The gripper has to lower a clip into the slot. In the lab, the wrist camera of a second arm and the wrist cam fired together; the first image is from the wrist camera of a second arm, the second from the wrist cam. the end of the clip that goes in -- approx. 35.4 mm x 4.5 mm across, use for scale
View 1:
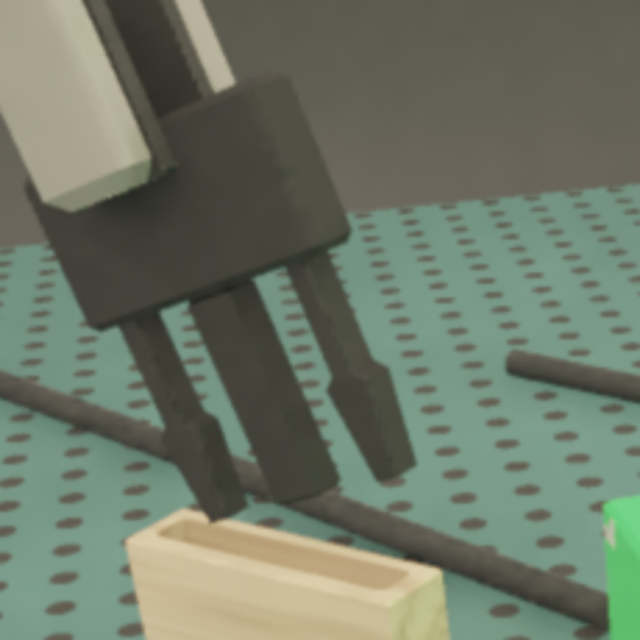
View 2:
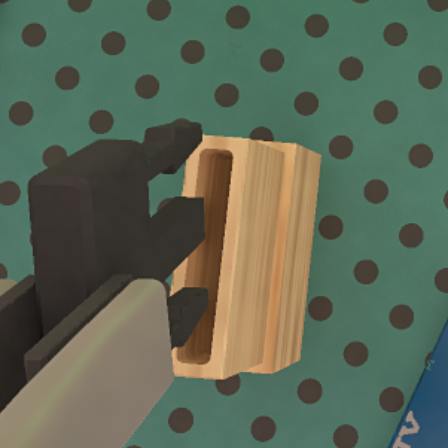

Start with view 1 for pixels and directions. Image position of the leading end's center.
(310, 495)
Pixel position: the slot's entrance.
(279, 553)
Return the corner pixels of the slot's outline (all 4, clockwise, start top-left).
(151, 535), (183, 517), (414, 572), (383, 592)
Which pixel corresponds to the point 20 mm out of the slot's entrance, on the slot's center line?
(253, 397)
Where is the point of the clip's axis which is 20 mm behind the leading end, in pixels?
(238, 334)
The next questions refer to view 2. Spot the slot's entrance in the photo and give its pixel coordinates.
(205, 255)
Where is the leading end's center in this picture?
(191, 216)
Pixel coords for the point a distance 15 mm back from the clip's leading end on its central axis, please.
(156, 248)
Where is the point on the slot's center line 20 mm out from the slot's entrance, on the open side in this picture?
(163, 256)
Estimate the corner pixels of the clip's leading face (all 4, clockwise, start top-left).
(173, 121), (201, 122), (209, 307), (181, 306)
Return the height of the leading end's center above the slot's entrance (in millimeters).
8.8
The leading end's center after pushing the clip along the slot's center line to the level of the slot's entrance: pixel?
(208, 218)
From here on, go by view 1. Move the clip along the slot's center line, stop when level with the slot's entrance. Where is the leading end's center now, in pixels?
(320, 562)
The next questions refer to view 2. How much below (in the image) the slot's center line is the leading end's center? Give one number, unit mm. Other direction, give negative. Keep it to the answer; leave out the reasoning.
-6.3
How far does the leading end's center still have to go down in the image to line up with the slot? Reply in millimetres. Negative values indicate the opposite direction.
6.3
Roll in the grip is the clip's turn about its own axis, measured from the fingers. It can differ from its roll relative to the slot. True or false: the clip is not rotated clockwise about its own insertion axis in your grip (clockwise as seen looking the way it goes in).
False
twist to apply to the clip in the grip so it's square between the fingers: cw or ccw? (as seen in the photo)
ccw
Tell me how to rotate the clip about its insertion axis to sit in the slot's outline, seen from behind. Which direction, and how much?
Clockwise, 2.1 degrees
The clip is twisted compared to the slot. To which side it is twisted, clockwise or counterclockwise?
Counterclockwise
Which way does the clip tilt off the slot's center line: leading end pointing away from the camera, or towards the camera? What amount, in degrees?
0.3° towards
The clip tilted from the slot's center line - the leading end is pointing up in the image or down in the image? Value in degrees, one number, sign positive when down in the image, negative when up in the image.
-20.4
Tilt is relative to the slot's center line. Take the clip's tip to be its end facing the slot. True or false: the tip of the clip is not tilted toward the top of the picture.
False
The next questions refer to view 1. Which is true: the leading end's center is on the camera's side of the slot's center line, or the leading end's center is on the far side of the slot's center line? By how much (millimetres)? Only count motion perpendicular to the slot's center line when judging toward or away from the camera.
4.3 mm to the camera's side
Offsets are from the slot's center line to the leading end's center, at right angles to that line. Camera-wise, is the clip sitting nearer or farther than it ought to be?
nearer
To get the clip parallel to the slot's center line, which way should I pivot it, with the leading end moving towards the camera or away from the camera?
Away
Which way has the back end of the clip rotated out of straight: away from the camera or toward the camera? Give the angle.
Away from the camera, 14.1°
